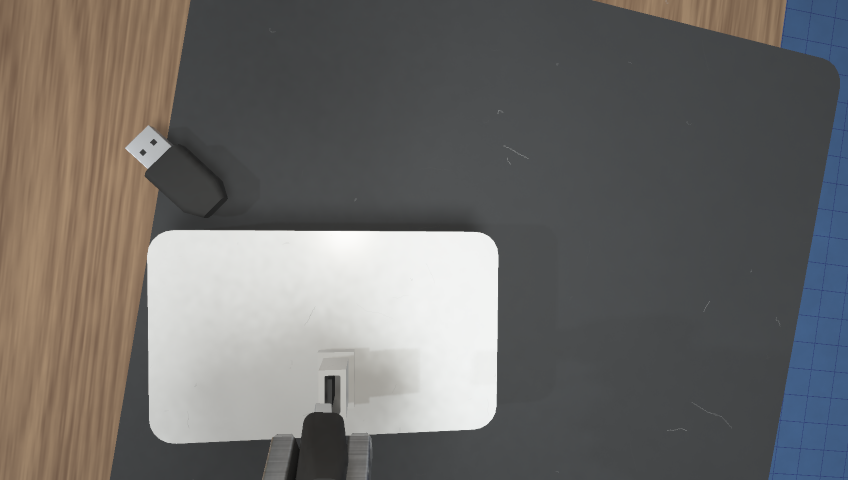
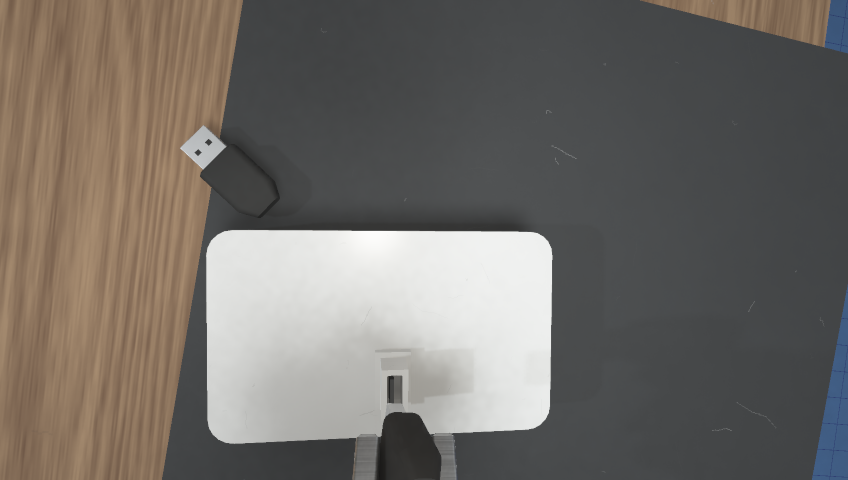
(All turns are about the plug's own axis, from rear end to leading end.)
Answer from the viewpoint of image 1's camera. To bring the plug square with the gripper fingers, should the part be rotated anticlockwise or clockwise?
Anticlockwise
